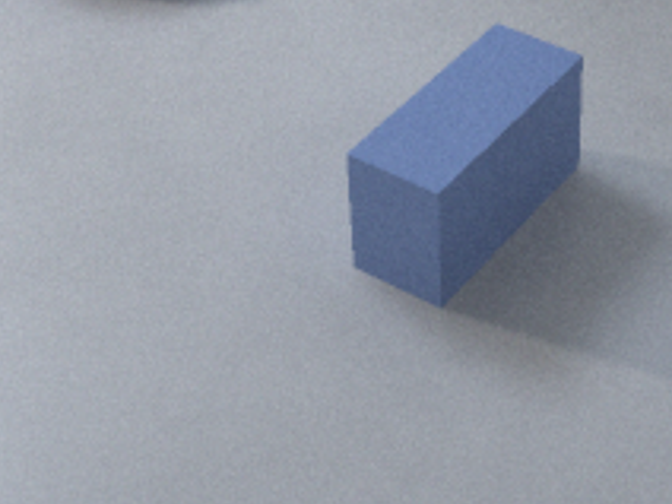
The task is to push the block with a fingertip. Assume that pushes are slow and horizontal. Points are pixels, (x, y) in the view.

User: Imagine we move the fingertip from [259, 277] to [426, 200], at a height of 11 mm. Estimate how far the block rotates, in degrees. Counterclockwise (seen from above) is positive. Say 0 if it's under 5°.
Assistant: 0
